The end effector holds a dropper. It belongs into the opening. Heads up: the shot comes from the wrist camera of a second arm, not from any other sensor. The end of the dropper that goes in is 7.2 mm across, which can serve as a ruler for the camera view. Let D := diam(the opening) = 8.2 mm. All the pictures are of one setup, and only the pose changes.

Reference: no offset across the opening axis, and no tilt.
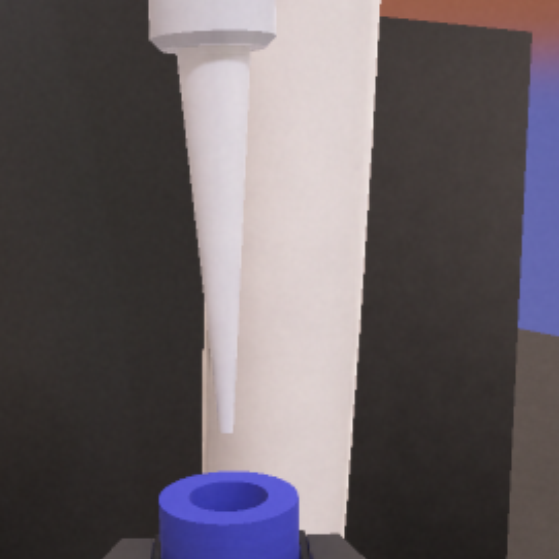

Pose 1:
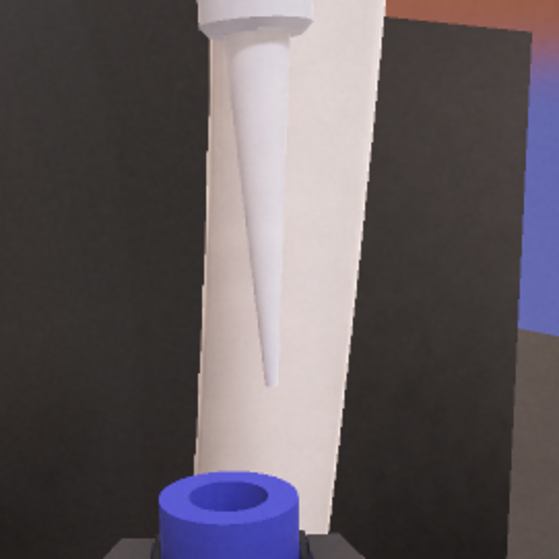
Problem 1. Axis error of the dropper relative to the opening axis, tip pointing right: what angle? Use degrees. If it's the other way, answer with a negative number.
1

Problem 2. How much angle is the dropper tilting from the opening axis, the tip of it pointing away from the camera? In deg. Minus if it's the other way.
-1

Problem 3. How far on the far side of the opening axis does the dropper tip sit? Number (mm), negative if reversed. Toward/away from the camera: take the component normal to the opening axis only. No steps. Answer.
9.0
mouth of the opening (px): [228, 495]
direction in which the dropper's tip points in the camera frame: [0.05, 0.99, 0.14]

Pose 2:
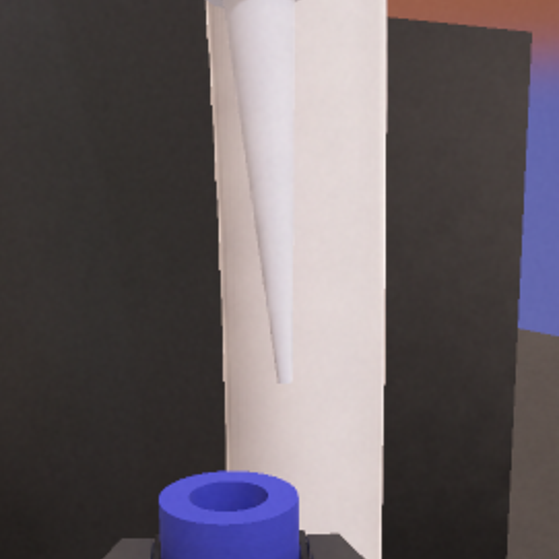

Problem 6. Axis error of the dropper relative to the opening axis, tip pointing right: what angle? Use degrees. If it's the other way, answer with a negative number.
2

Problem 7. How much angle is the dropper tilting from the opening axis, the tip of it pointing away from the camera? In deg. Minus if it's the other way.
-7

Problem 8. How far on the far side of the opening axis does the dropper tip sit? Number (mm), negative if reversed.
-2.5
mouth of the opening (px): [228, 495]
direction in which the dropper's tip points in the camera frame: [0.07, 1.00, 0.02]

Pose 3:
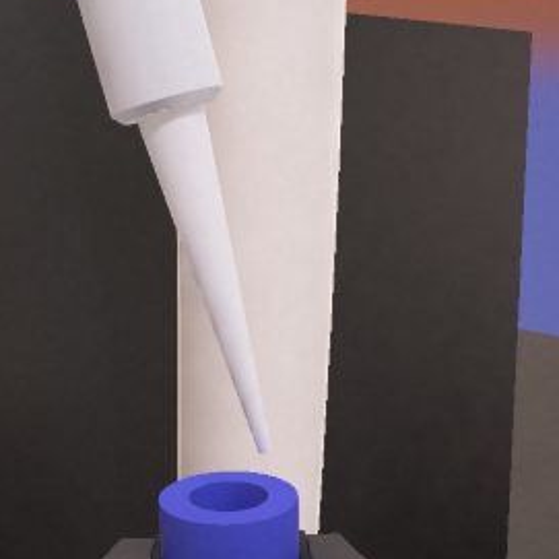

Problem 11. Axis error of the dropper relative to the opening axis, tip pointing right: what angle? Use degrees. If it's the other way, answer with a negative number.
14

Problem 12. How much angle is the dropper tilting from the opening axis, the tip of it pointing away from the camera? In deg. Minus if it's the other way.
-1

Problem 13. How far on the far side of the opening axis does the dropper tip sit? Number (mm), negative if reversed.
6.2
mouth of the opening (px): [228, 495]
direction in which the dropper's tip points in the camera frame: [0.27, 0.95, 0.13]

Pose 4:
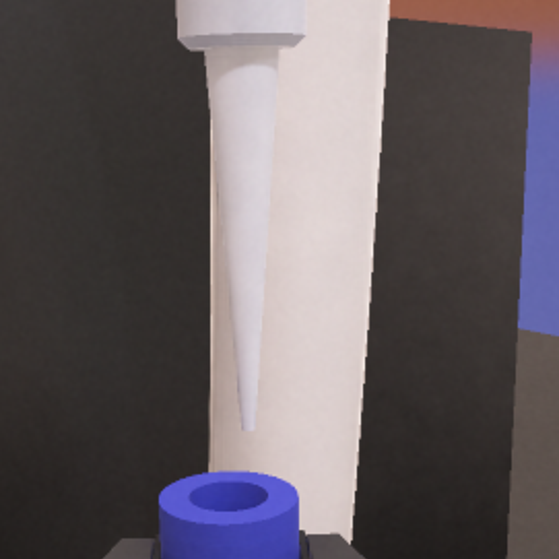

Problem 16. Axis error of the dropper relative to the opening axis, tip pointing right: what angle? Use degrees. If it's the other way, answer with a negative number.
-1

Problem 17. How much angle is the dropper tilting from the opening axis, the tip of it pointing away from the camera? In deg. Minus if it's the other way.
3

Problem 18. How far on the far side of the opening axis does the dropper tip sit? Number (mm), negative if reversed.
0.9
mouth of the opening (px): [228, 495]
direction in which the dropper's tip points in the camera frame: [0.02, 0.98, 0.21]

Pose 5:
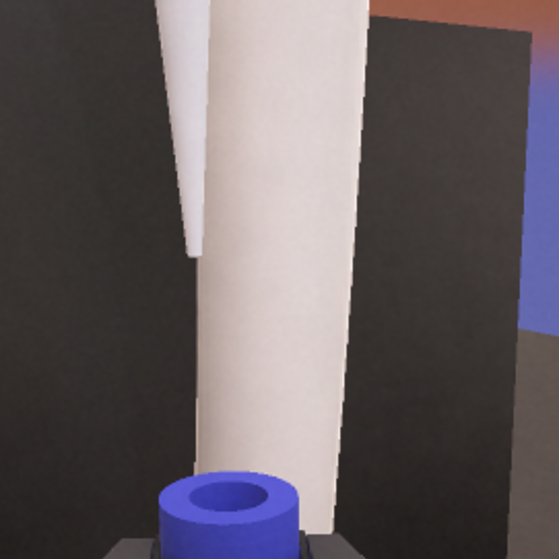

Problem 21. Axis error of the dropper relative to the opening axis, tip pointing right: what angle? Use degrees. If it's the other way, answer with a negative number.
0

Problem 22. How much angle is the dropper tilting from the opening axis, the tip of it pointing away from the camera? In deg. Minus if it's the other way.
3

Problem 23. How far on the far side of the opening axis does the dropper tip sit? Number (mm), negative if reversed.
-1.4
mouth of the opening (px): [228, 495]
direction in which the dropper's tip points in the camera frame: [0.04, 0.98, 0.21]

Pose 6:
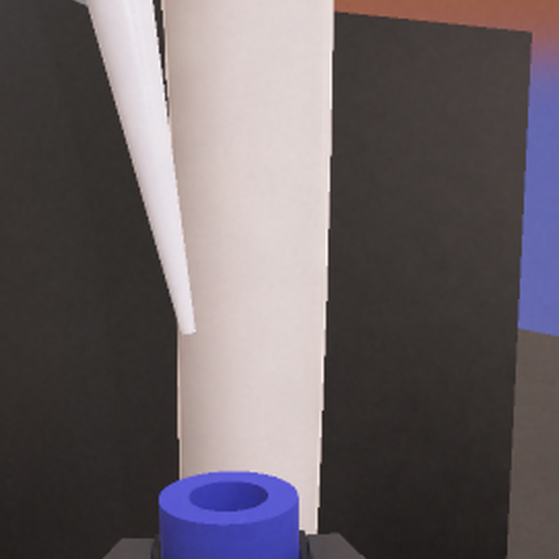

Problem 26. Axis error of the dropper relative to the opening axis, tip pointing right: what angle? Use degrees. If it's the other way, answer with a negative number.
10

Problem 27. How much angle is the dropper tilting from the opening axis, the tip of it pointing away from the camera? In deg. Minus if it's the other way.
-15

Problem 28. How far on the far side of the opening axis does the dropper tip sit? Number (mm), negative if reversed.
1.2
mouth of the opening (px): [228, 495]
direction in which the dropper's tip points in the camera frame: [0.21, 0.97, -0.11]

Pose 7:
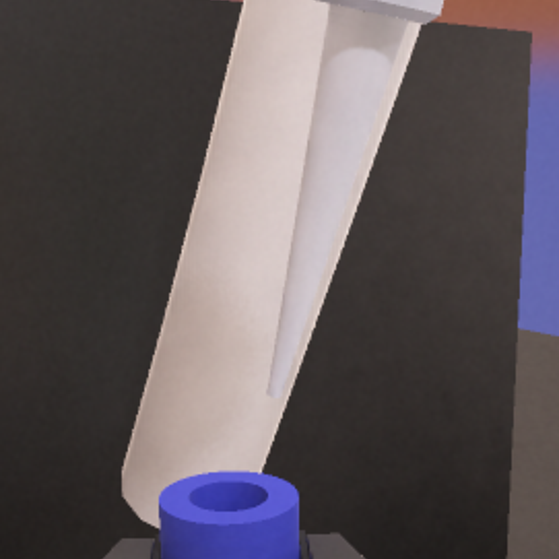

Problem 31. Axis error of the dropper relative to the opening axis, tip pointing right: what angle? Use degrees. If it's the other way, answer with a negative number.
-14

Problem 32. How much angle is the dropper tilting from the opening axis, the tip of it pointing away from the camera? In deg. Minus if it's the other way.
10

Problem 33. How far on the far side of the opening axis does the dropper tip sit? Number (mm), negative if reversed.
0.2
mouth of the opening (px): [228, 495]
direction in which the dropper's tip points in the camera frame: [-0.20, 0.93, 0.31]
